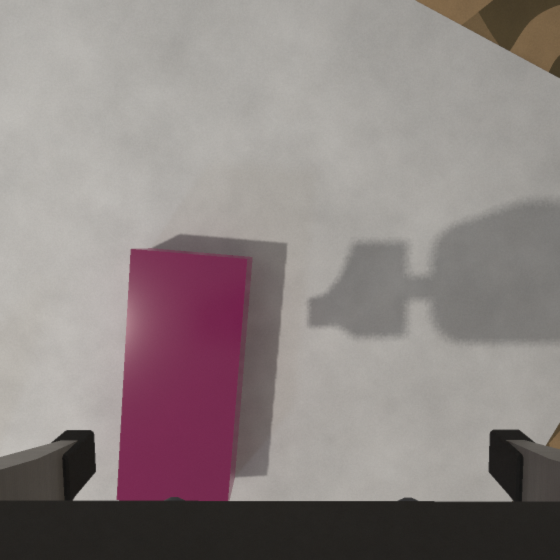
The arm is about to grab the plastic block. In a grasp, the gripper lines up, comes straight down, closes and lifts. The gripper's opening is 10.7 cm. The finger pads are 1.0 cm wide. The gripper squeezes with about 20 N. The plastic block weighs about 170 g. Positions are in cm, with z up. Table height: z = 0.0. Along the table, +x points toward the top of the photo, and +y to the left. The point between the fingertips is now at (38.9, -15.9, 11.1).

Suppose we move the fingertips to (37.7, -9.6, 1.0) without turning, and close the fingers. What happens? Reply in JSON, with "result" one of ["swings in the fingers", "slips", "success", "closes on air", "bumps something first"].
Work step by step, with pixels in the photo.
Open fingertips: (62, 378) and (269, 378)
Their height above the table: 1.0 cm
Way in: clear.
The fingers overlap it by 1.9 cm from their tips.
Width at the pads: 5.4 cm
Once gripped, the pads press on it about 5° from head-on.
Weight: about 170 g
Center of mass: (187, 373), 0.4 cm horizontally from the middle of where it's gripped
The pads can hold that.
Answer: {"result": "success"}
